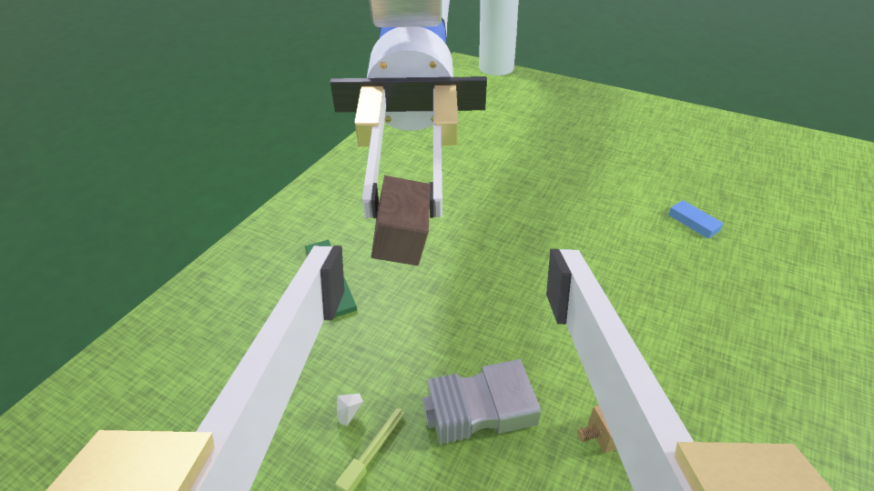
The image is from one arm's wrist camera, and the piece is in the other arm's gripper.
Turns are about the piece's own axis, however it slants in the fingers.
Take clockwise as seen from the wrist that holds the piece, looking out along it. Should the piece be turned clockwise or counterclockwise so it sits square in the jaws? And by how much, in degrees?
Clockwise, 14 degrees

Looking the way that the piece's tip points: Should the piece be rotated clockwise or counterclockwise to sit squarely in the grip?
Clockwise

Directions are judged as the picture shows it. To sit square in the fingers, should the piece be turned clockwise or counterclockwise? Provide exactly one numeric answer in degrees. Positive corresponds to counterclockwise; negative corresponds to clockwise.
14
